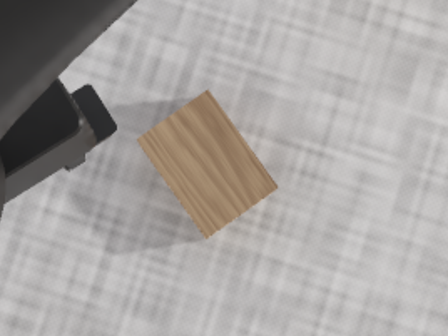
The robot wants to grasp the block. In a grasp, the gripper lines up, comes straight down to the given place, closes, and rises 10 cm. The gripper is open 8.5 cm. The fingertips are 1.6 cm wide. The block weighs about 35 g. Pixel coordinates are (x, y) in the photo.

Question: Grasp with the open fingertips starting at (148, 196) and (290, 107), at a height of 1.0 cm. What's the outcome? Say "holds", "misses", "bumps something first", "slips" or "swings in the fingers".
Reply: holds
